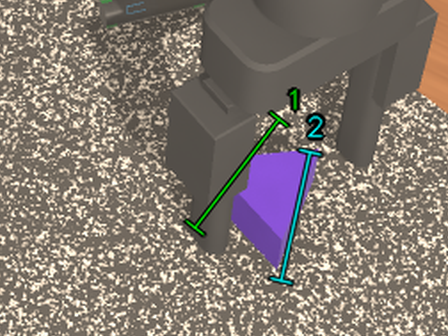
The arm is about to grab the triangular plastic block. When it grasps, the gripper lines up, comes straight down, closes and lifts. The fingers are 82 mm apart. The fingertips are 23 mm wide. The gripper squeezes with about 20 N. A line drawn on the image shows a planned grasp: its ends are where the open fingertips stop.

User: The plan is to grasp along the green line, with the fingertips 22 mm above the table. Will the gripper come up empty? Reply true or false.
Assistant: true
